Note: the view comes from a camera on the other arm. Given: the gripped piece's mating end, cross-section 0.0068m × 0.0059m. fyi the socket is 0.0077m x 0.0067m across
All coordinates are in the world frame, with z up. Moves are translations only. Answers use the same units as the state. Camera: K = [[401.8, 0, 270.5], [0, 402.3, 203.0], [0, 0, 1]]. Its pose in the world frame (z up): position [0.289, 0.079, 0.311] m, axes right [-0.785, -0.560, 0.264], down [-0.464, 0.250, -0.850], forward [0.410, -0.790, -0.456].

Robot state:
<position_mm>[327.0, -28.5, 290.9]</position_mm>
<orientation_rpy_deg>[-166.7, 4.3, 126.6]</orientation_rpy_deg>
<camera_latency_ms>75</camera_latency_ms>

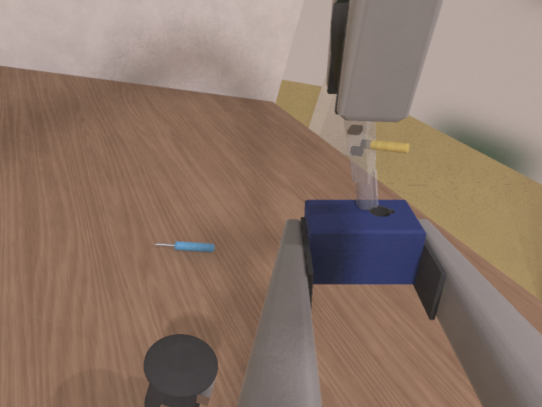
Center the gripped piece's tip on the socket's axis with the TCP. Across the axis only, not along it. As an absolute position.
[322.2, -28.5, 291.9]
